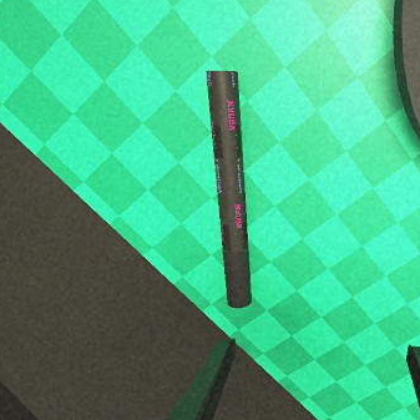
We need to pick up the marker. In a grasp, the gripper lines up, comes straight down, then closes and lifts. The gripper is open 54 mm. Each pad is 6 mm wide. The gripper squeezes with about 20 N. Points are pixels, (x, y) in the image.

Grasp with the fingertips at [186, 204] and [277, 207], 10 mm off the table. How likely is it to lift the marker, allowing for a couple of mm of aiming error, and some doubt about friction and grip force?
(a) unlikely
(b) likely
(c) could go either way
c
